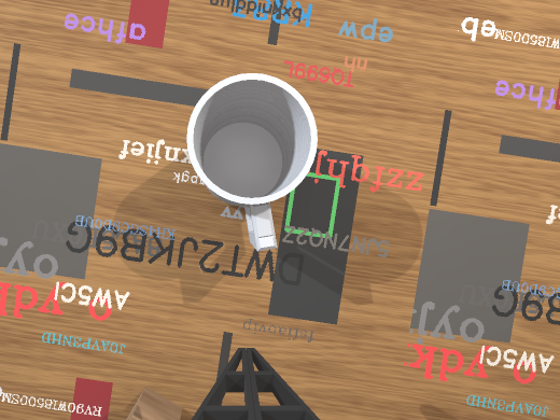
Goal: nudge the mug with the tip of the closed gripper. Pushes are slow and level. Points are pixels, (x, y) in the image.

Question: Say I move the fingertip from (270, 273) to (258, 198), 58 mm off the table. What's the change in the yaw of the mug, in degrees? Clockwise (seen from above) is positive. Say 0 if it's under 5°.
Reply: 0
